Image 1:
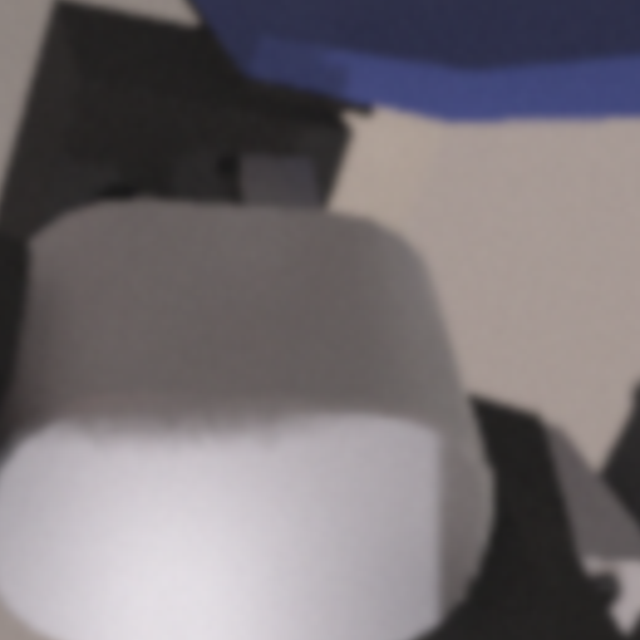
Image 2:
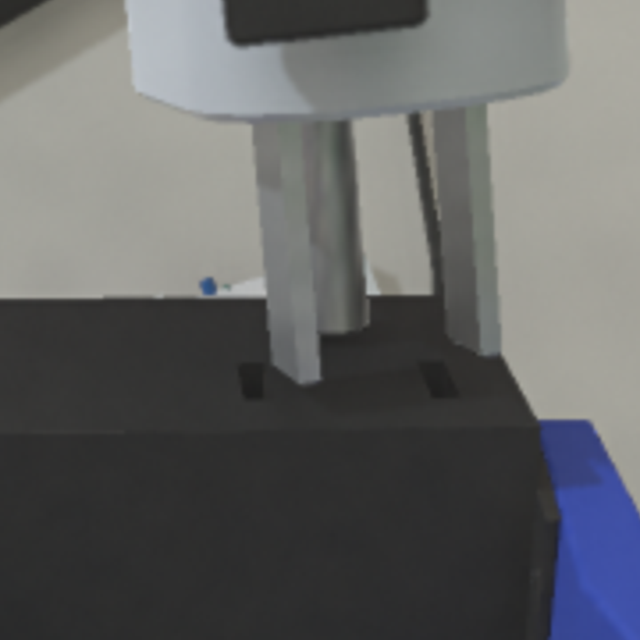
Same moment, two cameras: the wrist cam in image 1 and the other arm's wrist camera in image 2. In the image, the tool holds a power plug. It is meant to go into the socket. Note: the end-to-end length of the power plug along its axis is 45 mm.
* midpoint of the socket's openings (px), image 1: (179, 220)
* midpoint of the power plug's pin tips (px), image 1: (211, 218)
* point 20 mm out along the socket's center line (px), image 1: (223, 333)
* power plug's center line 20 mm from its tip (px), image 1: (221, 343)
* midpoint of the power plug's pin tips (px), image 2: (362, 348)
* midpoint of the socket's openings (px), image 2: (337, 353)
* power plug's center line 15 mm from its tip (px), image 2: (345, 135)
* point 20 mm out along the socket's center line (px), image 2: (346, 77)
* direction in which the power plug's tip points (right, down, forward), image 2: [0.08, 0.98, 0.19]
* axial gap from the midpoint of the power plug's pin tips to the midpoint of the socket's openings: 1.3 mm
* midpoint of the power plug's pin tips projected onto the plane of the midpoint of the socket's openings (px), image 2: (361, 365)
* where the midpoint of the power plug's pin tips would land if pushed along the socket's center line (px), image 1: (209, 211)
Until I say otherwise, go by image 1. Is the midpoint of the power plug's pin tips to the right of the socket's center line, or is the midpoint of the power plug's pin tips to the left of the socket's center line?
right
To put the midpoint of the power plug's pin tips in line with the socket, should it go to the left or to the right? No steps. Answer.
left
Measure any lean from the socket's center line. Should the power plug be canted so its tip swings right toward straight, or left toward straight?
Left
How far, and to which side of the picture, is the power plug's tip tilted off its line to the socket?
9° to the right
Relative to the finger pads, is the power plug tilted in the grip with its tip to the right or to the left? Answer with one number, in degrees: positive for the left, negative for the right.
1
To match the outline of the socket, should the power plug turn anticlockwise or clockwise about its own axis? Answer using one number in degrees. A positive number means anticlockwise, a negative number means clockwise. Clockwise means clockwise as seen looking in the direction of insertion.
-11
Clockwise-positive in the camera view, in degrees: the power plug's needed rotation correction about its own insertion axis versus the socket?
11°
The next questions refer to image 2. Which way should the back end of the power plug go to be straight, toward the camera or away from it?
Toward the camera, by 7°.
